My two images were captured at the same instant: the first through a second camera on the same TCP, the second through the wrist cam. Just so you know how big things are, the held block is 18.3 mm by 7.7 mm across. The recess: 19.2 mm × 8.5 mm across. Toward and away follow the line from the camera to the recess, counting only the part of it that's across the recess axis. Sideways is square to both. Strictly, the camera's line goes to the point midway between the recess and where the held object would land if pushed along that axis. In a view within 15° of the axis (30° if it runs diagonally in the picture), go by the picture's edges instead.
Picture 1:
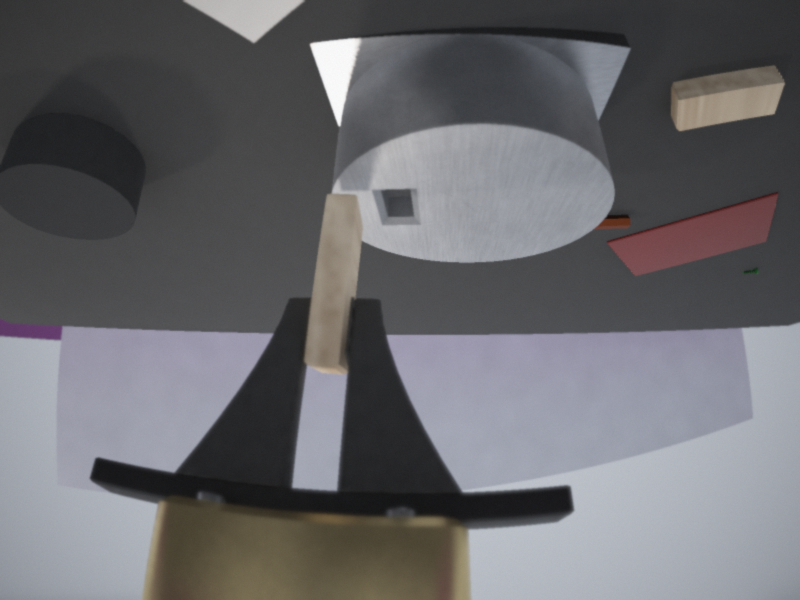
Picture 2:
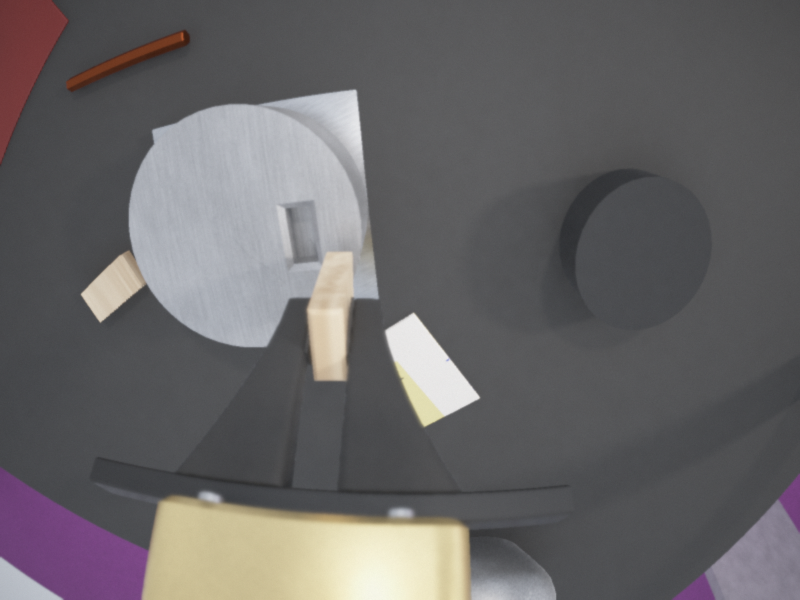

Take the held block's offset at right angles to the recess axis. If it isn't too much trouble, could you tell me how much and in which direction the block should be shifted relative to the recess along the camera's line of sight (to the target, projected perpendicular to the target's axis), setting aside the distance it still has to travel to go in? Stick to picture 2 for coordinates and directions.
3.9 mm toward the camera
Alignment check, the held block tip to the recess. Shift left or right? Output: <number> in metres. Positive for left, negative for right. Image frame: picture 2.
0.0176
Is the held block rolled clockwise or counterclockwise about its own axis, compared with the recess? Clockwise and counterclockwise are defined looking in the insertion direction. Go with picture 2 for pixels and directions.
Clockwise
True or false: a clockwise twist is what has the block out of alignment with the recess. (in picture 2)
True
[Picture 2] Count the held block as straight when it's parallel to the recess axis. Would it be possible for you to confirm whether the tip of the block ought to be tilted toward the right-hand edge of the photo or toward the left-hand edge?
It ought to be tilted toward the right-hand edge.
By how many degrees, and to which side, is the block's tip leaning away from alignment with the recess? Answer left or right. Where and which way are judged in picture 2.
2.1 degrees, left
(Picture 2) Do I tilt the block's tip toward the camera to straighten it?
Yes.
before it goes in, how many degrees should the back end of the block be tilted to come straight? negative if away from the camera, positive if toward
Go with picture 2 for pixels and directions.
-1.7°
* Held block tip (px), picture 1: [346, 208]
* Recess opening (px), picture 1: [398, 208]
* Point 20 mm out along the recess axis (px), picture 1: [396, 271]
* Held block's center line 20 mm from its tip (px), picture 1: [337, 279]
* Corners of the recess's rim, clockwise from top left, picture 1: [379, 193], [410, 192], [414, 222], [387, 222]
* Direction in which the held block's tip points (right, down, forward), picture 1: [0.07, -0.96, 0.26]
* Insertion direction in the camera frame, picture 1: [0.03, -0.96, 0.26]
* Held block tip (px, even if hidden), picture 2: [340, 279]
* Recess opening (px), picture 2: [300, 237]
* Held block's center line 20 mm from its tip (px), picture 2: [335, 305]
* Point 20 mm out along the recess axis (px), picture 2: [285, 256]
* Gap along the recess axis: 0.0066 m
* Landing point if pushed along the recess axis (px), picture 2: [343, 271]
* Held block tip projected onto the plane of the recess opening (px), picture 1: [348, 187]
